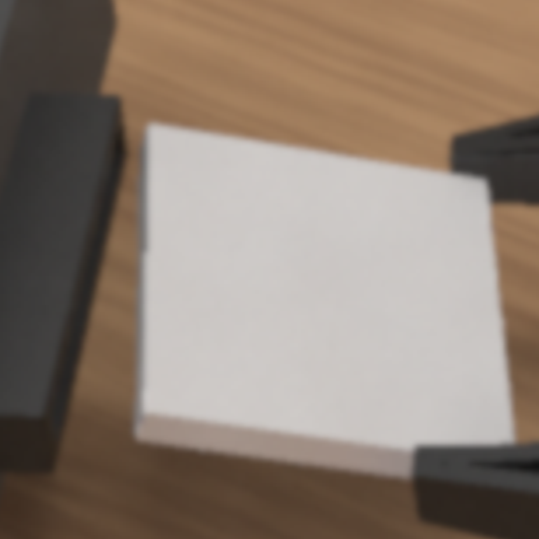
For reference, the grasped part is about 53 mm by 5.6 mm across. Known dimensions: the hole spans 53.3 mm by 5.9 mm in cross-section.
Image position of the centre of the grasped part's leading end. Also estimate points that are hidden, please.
[141, 274]

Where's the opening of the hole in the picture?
[90, 276]

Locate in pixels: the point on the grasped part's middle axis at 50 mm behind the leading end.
[494, 328]

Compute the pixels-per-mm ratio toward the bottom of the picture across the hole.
7.5

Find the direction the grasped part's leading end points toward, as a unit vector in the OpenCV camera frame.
[-0.95, -0.18, -0.24]

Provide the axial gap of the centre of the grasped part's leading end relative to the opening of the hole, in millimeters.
6.3 mm

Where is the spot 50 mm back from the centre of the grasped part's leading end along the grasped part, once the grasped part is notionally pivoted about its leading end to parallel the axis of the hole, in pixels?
[511, 288]

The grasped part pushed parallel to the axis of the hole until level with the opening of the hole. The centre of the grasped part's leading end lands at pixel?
[95, 272]

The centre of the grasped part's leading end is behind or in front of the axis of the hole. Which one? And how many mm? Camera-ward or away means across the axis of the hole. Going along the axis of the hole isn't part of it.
Can't tell exactly from this view: probably between 2.0 mm behind and 13.0 mm behind. A closer look or another angle would help.

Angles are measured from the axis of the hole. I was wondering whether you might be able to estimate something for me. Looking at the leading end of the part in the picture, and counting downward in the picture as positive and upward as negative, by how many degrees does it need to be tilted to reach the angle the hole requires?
+6°

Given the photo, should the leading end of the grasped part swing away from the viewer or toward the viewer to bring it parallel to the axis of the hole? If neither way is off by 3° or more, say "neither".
away

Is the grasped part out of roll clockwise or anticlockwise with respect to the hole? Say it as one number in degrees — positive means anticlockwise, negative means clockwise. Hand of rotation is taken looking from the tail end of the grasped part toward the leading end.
-1
